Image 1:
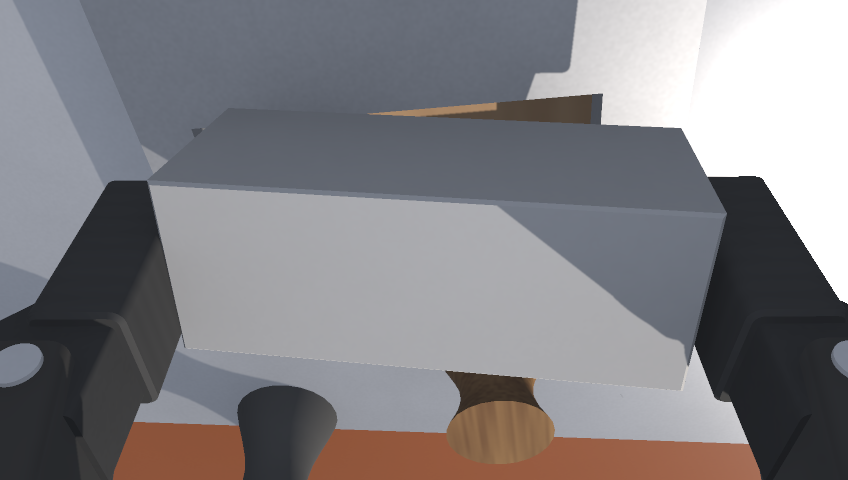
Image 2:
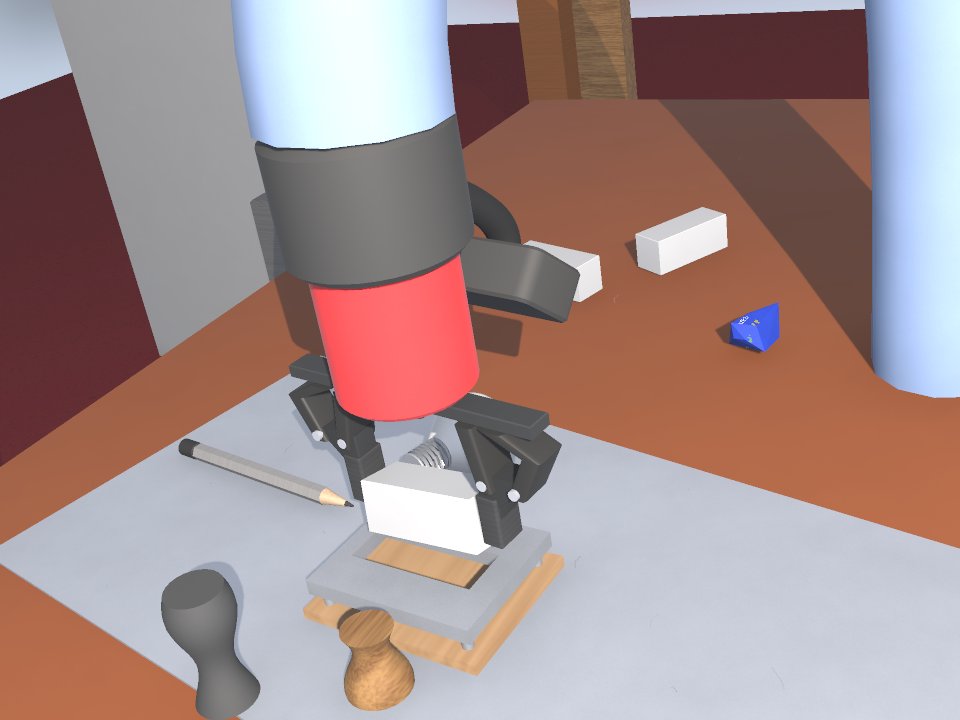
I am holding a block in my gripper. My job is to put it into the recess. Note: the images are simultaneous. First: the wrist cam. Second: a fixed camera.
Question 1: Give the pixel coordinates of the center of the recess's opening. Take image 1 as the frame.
x=402, y=178
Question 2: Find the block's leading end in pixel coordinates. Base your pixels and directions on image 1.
x=445, y=194
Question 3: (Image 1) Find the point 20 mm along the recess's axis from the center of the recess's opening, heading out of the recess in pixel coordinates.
x=397, y=263
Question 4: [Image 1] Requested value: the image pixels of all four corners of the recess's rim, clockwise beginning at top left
x=191, y=129, x=602, y=93, x=593, y=223, x=235, y=249
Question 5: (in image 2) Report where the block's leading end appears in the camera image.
x=439, y=532
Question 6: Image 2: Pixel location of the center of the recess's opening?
x=424, y=555
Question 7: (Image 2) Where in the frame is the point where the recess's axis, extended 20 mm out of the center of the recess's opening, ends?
x=416, y=517
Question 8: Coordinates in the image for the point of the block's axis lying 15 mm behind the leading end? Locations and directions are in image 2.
x=433, y=499
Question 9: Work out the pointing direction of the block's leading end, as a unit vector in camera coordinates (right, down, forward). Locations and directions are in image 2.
[0.13, 0.95, 0.26]
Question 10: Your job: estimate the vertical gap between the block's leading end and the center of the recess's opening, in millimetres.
10.9
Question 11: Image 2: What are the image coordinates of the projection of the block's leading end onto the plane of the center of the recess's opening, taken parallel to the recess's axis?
x=443, y=553
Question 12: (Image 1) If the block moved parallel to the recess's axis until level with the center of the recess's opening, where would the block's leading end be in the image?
x=444, y=152
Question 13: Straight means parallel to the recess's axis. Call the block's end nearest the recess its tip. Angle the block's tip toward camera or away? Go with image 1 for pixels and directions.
toward
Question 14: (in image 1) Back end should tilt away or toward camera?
away
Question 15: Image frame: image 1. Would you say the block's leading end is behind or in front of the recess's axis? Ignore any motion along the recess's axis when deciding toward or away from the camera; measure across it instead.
In front
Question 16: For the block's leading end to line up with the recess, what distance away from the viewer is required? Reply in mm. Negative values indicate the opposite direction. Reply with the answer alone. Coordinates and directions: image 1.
+5.0
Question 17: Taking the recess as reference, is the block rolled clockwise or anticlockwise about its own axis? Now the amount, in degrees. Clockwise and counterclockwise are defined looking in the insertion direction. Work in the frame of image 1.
5 degrees clockwise
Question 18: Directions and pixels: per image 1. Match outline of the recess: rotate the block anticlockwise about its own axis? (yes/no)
Yes
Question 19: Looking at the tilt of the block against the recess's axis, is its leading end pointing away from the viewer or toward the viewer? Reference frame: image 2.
Toward
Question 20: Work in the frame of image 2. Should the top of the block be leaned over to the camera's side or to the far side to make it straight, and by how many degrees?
To the camera's side, 12 degrees.
